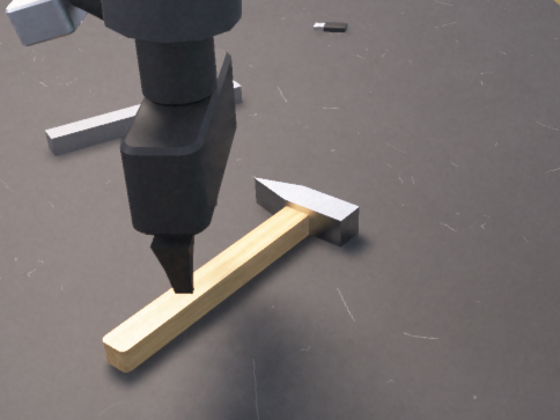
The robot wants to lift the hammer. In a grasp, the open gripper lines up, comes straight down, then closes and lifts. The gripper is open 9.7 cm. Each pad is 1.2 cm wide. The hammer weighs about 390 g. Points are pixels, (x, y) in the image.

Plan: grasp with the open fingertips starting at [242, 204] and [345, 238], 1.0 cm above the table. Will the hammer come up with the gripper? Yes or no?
Yes
